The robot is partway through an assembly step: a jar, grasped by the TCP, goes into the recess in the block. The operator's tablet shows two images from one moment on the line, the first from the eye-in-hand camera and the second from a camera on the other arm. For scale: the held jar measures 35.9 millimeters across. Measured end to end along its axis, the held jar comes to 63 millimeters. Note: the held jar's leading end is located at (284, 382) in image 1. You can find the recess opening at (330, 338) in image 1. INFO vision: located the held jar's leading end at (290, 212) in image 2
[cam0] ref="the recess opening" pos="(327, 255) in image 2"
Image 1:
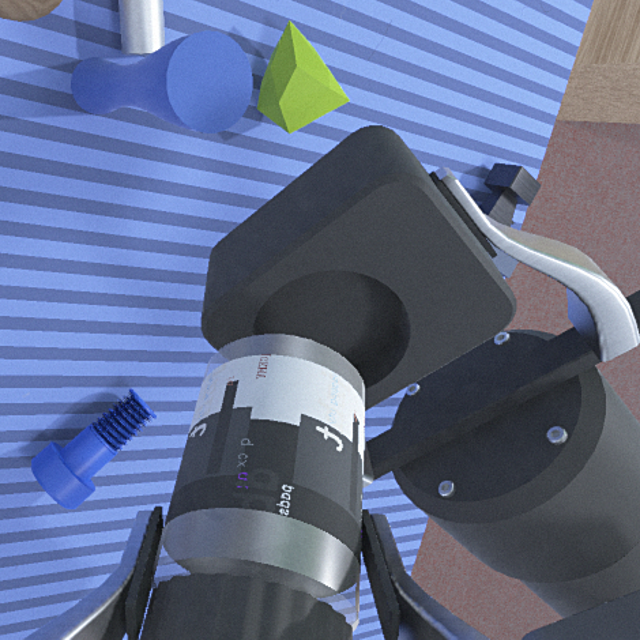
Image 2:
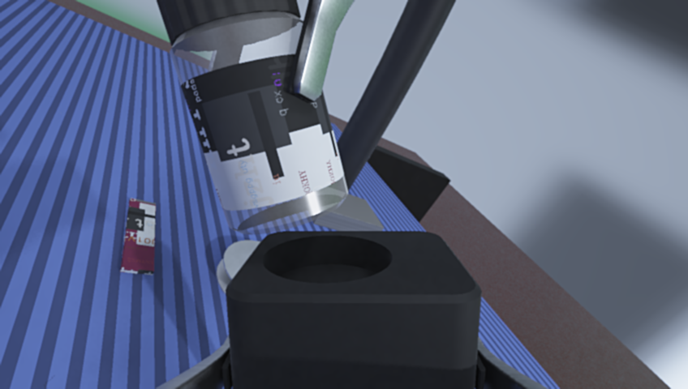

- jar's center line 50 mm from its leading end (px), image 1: (250, 612)
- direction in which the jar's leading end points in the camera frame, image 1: [0.18, -0.70, 0.69]
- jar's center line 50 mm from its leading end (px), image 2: (239, 36)
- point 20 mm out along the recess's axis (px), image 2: (326, 187)
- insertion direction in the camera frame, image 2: [0.01, 0.98, 0.20]
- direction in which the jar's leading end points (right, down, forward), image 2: [0.24, 0.94, 0.23]
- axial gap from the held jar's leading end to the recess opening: 11.7 mm
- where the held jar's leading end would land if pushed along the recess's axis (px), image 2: (292, 249)
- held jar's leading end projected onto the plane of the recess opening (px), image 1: (282, 351)

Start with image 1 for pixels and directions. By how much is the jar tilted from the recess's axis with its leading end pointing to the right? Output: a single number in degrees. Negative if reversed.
10

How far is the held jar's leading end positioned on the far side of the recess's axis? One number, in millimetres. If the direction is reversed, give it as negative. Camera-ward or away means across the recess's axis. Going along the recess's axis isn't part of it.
2.5

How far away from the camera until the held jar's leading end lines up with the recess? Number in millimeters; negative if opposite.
-2.5

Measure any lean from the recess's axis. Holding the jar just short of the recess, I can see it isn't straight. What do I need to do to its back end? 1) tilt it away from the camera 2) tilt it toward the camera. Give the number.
2

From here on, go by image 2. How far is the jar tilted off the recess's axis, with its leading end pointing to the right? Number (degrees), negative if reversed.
14

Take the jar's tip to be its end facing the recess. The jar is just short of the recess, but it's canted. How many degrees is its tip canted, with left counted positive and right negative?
-14°
